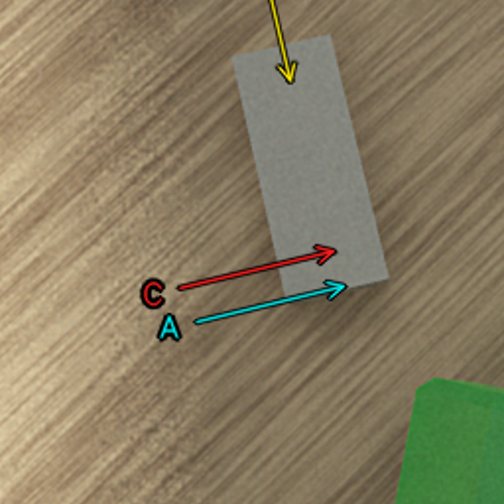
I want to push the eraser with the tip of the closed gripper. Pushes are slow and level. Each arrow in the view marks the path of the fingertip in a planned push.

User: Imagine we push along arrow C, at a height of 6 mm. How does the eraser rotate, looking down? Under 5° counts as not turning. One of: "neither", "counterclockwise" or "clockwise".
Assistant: counterclockwise
